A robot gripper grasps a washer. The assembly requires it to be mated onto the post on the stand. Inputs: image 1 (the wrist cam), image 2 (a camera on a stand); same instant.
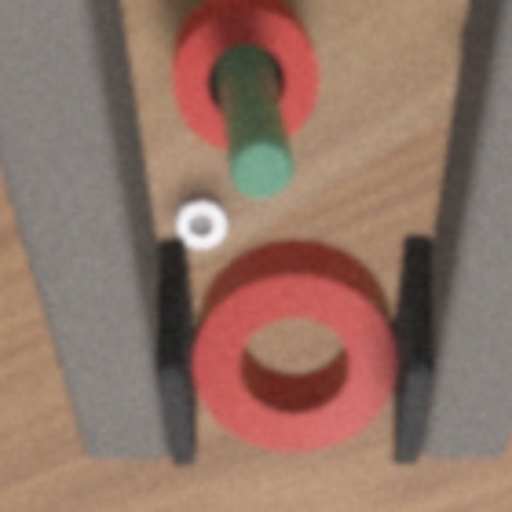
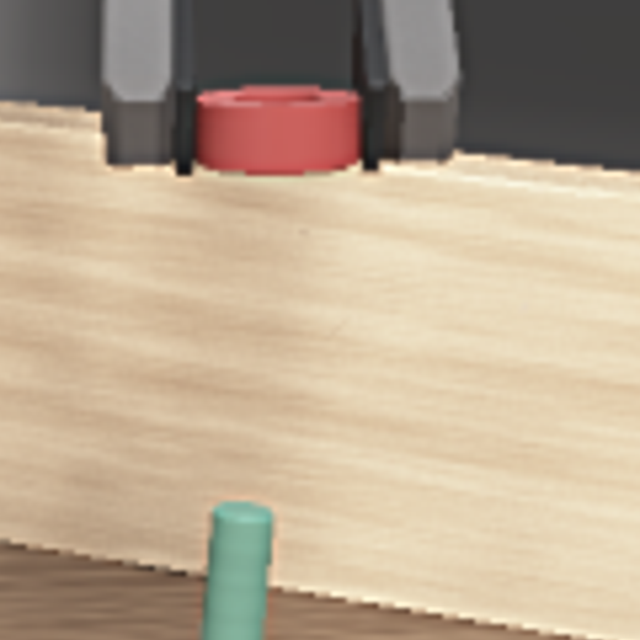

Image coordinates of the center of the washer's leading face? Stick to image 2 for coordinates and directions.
x=277, y=164

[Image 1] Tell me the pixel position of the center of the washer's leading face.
x=294, y=326

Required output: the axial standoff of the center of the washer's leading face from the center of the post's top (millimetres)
33.5 mm

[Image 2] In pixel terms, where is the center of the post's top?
x=244, y=508

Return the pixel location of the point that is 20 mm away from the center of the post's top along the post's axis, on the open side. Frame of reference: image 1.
x=279, y=267

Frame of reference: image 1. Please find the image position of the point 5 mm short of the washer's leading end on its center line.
x=294, y=358

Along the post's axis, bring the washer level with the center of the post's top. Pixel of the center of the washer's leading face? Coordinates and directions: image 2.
x=244, y=503

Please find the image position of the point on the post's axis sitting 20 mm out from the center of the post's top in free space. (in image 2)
x=263, y=306

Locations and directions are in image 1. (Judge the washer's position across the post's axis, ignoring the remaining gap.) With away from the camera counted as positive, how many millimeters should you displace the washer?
1.7 mm

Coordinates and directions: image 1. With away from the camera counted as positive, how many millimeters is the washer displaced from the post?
-1.7 mm

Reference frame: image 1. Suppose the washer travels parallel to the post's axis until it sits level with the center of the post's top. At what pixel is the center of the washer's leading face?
x=262, y=153

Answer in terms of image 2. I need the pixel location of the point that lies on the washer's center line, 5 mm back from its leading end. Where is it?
x=277, y=111

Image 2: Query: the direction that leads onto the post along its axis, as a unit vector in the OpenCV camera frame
[-0.07, 0.97, 0.24]

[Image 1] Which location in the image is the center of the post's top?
x=262, y=170
